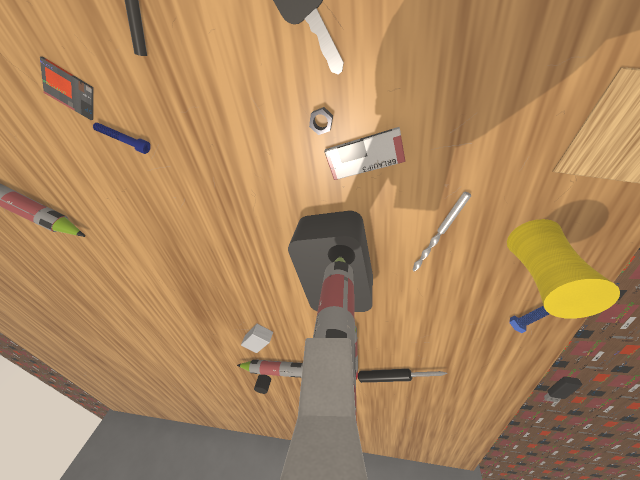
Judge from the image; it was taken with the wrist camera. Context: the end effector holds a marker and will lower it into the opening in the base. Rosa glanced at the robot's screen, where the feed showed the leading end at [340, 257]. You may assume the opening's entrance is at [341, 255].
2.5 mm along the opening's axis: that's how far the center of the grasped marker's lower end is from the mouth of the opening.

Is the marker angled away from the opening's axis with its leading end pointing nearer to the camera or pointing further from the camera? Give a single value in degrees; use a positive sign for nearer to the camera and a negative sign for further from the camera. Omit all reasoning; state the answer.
-15
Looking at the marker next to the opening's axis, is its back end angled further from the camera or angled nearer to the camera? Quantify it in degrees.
nearer, 15°
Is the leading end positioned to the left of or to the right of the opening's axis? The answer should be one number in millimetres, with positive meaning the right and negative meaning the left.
-0.4
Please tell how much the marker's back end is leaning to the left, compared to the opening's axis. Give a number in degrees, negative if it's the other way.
-2
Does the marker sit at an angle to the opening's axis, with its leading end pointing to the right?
no
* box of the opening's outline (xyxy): [327, 244, 355, 265]
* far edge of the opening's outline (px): [339, 265]
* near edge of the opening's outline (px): [343, 245]
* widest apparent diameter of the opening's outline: 28 px
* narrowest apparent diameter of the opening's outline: 21 px
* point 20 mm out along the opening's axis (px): [338, 276]
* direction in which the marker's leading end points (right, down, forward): [0.11, -0.38, 0.92]
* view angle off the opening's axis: 41°
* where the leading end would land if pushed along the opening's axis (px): [340, 254]
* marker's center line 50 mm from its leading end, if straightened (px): [330, 317]
